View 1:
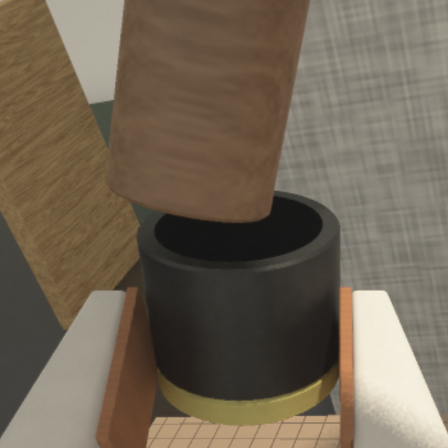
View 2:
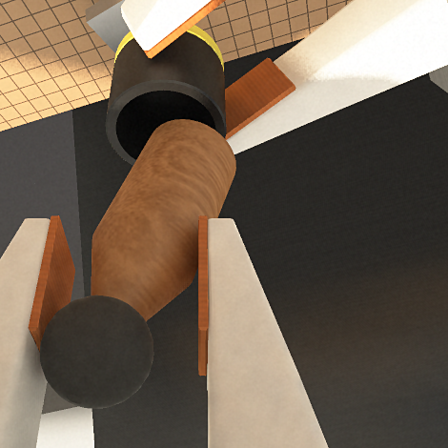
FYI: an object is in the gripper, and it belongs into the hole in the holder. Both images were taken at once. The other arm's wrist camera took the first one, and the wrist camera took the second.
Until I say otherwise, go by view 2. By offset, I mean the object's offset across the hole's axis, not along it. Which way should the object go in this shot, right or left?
It should go left.
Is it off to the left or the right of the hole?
right
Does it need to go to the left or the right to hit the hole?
left
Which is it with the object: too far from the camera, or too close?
Too far from the camera, 3 mm.
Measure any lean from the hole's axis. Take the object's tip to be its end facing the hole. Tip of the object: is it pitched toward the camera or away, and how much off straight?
Away, 4°
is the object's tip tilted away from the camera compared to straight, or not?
yes
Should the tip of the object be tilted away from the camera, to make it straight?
No
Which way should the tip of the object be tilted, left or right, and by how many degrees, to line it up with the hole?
Left, 17 degrees
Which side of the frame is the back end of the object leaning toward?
Left
